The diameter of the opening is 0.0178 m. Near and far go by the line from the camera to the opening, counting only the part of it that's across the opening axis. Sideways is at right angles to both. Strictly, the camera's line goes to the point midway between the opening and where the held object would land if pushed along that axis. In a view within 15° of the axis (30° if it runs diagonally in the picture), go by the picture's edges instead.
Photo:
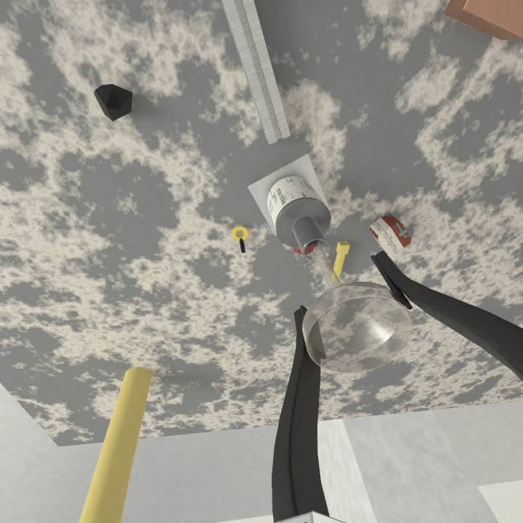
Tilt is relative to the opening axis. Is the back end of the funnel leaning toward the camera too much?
Yes
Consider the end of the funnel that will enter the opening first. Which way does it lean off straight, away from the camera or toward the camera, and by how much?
Away from the camera, 7°
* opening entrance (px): (316, 250)
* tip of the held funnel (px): (317, 249)
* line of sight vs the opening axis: 38°
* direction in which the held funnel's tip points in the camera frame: [-0.04, -0.50, 0.87]
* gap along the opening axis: 1.4 mm
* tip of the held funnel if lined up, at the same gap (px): (316, 251)
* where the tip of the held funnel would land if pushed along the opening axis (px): (316, 248)
